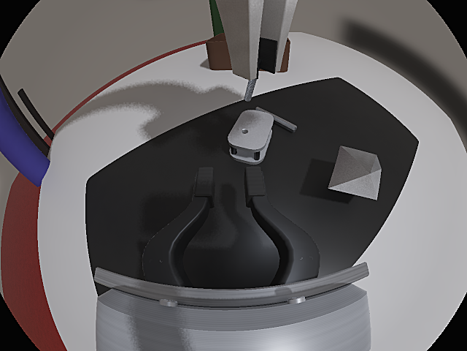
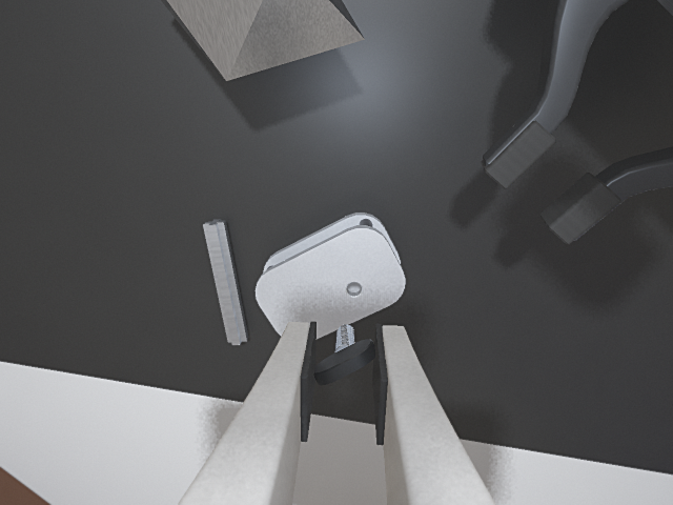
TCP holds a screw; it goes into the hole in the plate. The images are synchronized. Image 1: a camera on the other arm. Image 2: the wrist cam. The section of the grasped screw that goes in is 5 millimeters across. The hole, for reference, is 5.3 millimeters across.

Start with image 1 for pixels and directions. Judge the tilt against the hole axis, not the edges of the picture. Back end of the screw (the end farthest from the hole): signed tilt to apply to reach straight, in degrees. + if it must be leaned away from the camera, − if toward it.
12.7°

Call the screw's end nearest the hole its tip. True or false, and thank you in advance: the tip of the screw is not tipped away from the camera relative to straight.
False

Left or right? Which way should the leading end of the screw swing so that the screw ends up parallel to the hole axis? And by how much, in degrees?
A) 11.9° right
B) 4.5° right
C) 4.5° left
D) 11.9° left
A

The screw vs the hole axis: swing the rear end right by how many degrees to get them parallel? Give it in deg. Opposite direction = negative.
-11.9

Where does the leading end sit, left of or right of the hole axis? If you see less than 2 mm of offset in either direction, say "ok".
right

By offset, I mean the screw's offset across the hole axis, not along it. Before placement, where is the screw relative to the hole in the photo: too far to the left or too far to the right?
It's too far to the right.

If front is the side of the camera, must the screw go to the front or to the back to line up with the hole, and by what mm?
To the front, 1.3 mm.

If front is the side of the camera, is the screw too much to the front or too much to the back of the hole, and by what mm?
Too much to the back, 1.3 mm.

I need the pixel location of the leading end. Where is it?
(247, 99)

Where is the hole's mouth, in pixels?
(244, 131)

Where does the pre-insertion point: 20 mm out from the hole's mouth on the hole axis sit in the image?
(244, 111)

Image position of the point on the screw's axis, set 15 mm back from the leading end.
(251, 83)

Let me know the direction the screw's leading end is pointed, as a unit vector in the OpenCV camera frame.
[-0.13, 0.34, 0.93]

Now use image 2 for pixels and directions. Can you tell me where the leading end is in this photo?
(345, 332)

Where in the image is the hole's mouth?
(354, 289)

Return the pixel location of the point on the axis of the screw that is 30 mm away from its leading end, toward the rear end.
(344, 364)

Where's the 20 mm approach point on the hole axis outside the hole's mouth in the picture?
(354, 317)

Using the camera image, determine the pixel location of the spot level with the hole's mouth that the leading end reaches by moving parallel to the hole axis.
(346, 287)

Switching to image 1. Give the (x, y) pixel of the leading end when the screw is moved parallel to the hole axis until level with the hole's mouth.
(247, 130)
